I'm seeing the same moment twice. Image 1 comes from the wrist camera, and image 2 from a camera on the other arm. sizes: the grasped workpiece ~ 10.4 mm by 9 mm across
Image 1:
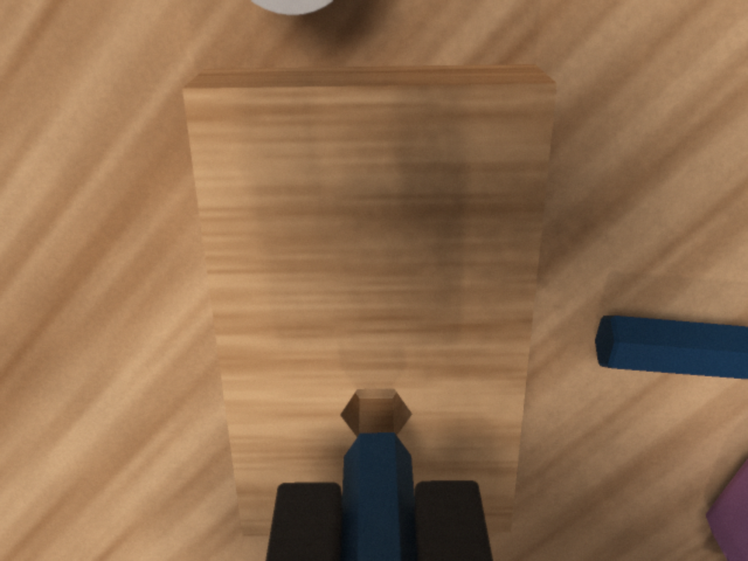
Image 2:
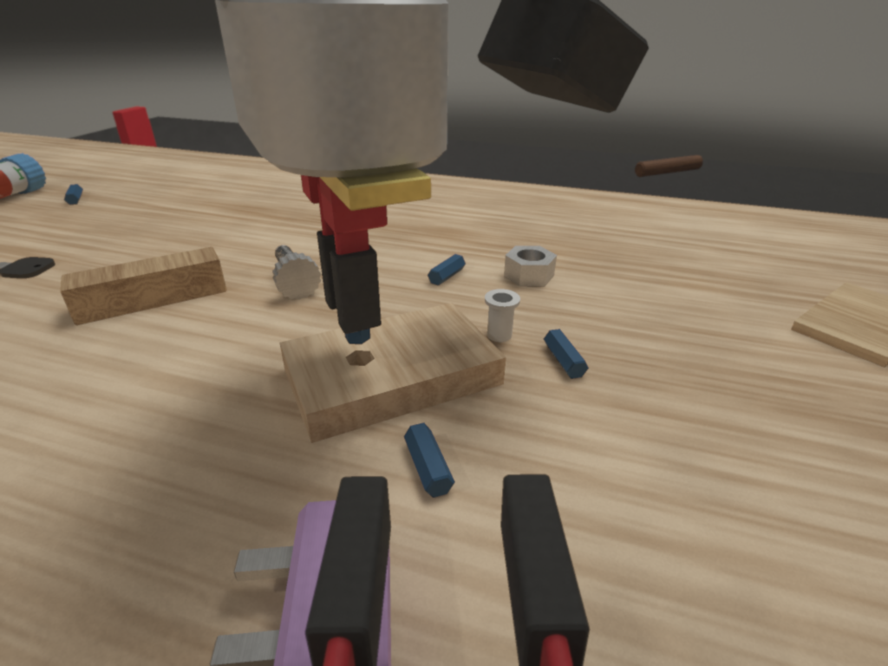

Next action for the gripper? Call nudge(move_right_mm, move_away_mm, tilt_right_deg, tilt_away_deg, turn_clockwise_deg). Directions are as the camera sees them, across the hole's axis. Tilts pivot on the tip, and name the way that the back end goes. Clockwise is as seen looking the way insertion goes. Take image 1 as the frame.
nudge(-0.2, -0.2, 0, 0, 0)
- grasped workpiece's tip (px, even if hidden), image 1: (377, 453)
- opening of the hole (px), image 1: (376, 414)
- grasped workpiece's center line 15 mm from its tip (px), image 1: (378, 527)
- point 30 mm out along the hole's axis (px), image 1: (377, 559)
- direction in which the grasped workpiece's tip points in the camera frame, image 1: [0.00, -0.45, 0.89]
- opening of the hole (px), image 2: (360, 357)
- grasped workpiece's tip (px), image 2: (357, 339)
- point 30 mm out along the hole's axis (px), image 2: (353, 292)
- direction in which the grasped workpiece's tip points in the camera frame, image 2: [-0.01, 0.84, 0.54]
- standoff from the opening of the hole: 9.4 mm
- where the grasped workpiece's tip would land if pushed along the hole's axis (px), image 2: (359, 358)
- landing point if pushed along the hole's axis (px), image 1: (377, 415)
